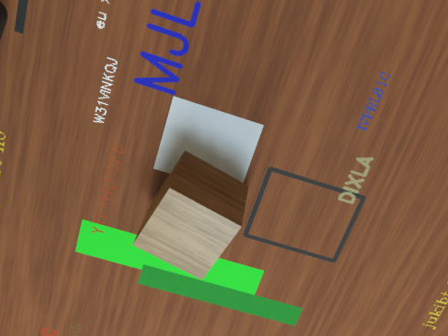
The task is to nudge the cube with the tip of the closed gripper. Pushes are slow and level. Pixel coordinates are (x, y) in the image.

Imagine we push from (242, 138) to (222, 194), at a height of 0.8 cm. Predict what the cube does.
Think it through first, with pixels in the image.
In the image, it goes mostly down.
The center of mass is at (193, 214). Projected to the push's height, it's at (196, 203).
The push's line passes right of the center of mass.
Pushing down, right of the center of mass, turns it clockwise.
Answer: It slides, and turns clockwise by about 10° (seen from above).
